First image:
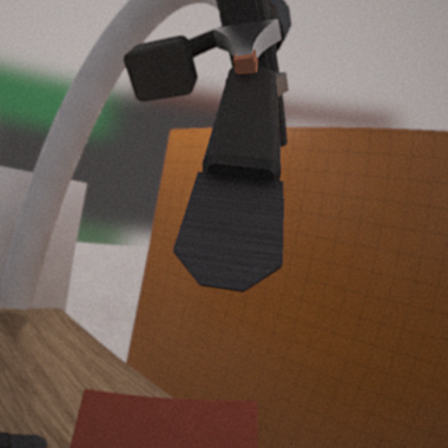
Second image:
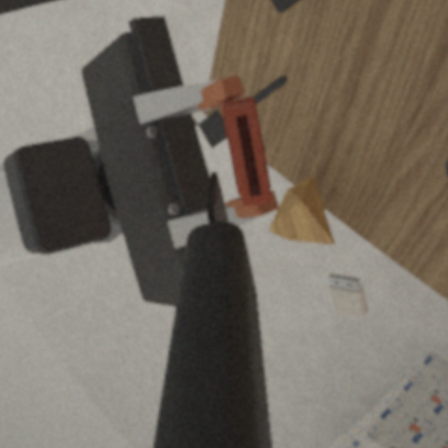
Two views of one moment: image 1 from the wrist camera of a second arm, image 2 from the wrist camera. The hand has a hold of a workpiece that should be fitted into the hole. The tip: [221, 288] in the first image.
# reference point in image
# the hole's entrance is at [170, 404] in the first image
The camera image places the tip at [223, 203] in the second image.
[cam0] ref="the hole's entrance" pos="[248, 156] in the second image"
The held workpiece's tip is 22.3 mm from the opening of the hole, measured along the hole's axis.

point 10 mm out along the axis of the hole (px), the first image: [175, 360]
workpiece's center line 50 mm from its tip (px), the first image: [243, 153]
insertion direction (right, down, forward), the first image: [-0.13, 0.61, -0.78]
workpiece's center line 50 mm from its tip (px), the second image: [222, 295]
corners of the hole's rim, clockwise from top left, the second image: [235, 116], [247, 114], [262, 194], [250, 197]
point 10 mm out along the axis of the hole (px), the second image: [250, 160]
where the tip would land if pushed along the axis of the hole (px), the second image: [224, 188]
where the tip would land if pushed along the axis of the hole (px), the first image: [219, 391]
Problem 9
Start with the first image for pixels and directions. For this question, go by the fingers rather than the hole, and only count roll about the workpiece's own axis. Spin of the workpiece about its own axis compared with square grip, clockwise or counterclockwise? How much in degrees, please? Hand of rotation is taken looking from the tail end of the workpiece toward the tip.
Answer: counterclockwise, 12°
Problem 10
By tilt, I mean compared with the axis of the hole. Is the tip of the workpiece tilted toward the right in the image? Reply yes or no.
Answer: no
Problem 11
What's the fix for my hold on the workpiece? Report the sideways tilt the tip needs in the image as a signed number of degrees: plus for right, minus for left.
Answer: 9°
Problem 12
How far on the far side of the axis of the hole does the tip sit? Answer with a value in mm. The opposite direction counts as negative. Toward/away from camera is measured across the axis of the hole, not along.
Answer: -10
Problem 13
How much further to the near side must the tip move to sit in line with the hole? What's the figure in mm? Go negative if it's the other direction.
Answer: -10
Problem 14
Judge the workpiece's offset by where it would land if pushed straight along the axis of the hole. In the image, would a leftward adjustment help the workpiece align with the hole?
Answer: Yes
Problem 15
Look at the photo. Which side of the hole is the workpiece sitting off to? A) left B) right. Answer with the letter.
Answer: B
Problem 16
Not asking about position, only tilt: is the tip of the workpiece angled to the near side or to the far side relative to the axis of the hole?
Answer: far side
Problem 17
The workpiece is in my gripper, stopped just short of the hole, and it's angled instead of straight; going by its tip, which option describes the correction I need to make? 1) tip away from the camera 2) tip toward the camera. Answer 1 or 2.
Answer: 2
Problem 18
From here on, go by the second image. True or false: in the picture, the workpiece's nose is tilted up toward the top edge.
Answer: True
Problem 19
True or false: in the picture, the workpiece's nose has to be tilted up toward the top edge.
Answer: False
